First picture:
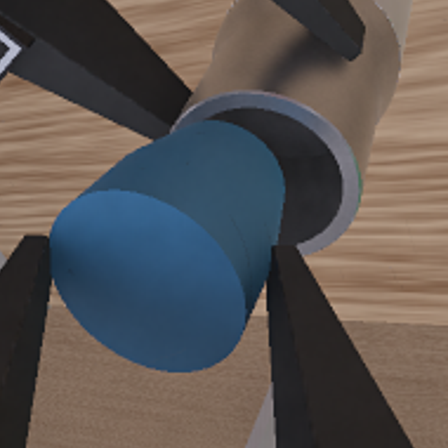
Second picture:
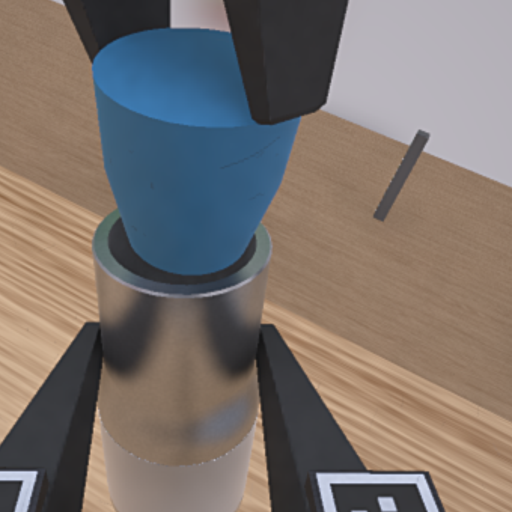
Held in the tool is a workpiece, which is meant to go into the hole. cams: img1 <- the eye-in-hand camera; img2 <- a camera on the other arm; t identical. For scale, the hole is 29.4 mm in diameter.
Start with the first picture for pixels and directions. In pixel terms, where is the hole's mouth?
x=258, y=181
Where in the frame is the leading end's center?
x=222, y=178
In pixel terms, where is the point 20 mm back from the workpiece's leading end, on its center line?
x=173, y=244
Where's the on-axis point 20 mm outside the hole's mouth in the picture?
x=230, y=253
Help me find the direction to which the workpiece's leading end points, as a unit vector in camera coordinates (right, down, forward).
[0.40, -0.45, 0.80]
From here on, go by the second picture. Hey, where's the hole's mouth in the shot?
x=182, y=237
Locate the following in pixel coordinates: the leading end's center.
x=188, y=231
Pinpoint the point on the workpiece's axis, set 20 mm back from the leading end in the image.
x=196, y=135
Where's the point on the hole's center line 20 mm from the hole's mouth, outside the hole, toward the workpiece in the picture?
x=184, y=143
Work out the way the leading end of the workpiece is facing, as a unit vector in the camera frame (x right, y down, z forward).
[-0.07, 0.70, 0.71]
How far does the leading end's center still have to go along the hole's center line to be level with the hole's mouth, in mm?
5.4 mm
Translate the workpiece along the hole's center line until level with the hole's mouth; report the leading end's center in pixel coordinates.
x=187, y=255
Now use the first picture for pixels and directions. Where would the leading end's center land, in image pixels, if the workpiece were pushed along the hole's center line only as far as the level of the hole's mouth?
x=230, y=161
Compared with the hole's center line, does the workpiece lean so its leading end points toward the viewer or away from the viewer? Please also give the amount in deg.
1° away
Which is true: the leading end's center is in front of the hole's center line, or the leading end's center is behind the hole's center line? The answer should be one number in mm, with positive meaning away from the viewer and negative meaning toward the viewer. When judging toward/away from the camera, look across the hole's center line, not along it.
-1.5
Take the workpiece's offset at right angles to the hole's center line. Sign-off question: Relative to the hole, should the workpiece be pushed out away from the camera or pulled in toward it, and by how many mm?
Out away from the camera, 1.5 mm
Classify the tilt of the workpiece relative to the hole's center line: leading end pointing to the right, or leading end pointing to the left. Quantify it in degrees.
7° right
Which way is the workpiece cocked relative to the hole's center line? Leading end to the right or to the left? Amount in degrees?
7° right
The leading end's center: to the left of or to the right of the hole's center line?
Left
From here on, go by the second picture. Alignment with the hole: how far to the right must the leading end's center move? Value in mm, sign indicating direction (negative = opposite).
-1.0
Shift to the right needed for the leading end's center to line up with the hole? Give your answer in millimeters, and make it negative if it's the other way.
-1.0
